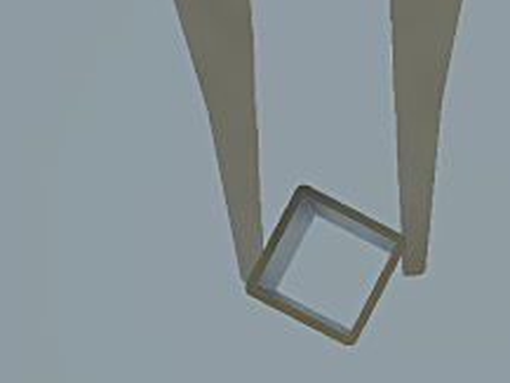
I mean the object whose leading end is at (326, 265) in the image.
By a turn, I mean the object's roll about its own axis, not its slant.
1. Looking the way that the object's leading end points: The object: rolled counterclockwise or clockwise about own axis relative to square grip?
counterclockwise
